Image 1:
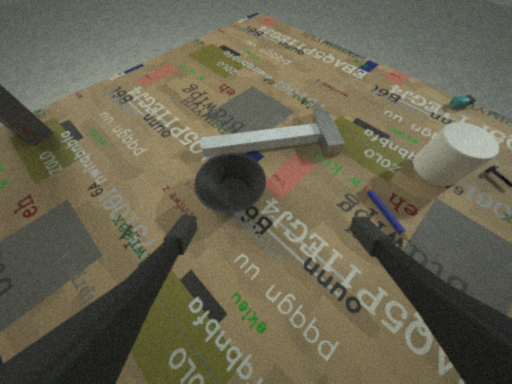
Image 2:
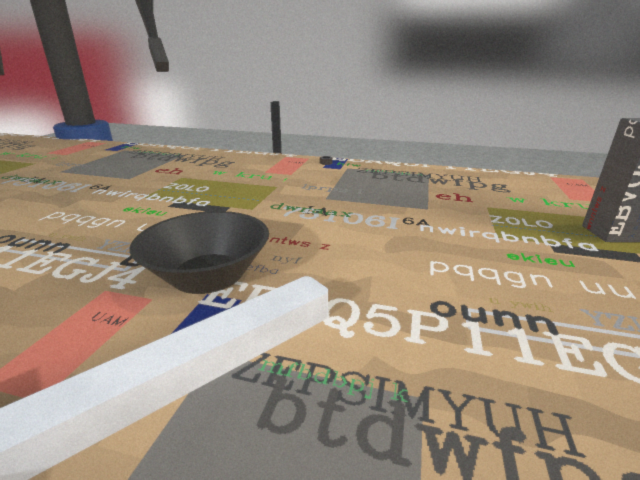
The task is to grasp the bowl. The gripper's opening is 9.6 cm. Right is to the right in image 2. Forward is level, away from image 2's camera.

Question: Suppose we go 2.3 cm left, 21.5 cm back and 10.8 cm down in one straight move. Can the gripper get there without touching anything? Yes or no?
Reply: Yes
